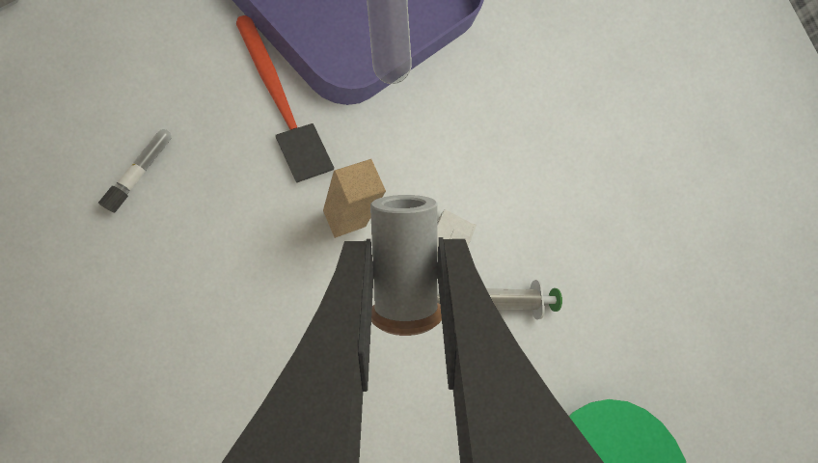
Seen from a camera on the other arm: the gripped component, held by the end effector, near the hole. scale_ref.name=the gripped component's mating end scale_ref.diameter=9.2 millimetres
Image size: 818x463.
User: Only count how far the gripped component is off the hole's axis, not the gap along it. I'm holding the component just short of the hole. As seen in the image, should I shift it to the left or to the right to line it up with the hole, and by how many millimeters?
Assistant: To the right, 1.8 mm

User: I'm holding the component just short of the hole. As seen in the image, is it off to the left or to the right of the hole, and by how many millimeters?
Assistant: To the left, 1.8 mm

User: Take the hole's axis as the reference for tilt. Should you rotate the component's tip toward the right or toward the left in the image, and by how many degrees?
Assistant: Toward the left, 3°

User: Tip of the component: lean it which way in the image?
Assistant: Left

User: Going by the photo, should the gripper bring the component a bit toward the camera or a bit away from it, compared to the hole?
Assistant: A bit away from the camera, 2.4 mm.
